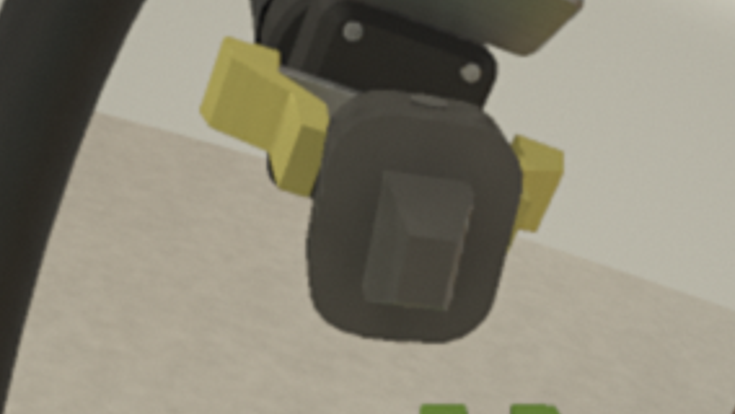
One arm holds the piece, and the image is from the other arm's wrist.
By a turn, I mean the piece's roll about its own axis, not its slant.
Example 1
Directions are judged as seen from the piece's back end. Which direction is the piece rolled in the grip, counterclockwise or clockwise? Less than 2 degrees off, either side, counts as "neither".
Clockwise

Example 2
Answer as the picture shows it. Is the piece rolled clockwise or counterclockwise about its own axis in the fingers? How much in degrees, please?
Counterclockwise, 11 degrees

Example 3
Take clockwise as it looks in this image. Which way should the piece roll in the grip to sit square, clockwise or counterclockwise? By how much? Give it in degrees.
Clockwise, 11 degrees

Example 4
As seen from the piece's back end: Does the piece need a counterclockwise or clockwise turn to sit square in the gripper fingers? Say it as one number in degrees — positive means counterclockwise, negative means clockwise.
11
